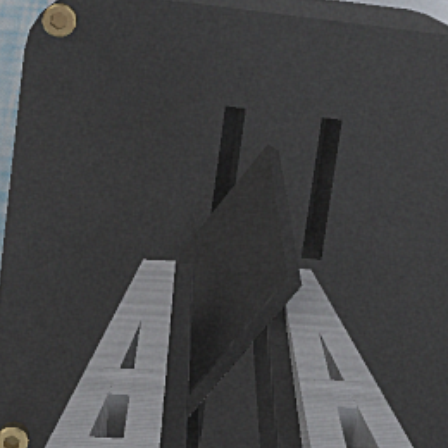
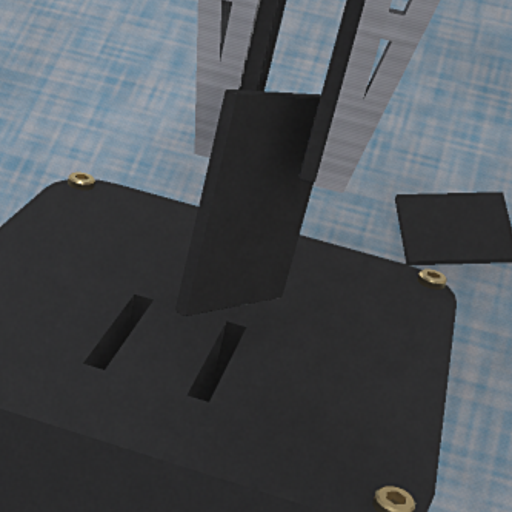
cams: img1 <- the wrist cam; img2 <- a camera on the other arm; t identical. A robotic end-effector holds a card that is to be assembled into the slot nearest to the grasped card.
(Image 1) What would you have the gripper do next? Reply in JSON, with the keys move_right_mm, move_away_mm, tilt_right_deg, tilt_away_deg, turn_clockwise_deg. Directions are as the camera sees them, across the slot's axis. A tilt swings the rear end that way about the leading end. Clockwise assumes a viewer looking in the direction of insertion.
{"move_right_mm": 0.0, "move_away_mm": 0.1, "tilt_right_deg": 2, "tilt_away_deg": -9, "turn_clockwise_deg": -28}
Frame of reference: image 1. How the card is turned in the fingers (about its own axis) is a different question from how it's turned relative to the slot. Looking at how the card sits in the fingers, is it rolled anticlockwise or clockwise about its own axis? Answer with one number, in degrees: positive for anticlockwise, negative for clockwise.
-31
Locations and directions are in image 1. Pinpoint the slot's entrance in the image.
[225, 178]
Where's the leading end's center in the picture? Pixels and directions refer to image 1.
[228, 202]
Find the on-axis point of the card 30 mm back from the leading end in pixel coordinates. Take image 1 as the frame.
[232, 342]
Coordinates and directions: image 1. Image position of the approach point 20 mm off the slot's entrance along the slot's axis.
[231, 230]
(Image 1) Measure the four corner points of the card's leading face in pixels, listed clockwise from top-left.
[267, 143], [278, 150], [190, 259], [179, 252]
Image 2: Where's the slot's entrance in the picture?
[218, 359]
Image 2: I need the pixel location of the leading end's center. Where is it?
[231, 304]
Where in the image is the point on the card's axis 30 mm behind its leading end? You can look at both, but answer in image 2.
[280, 108]
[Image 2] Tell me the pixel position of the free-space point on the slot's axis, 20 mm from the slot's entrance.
[244, 246]
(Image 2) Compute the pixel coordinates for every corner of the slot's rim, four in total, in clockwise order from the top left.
[226, 321], [246, 327], [209, 402], [186, 395]
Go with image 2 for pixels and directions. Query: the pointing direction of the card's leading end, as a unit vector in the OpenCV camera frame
[-0.21, 0.87, 0.45]
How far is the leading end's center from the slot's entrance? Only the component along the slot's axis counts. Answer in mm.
10.1 mm
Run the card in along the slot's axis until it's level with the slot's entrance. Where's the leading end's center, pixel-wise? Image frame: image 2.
[218, 359]
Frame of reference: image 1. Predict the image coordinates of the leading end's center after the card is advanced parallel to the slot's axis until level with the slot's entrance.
[225, 178]
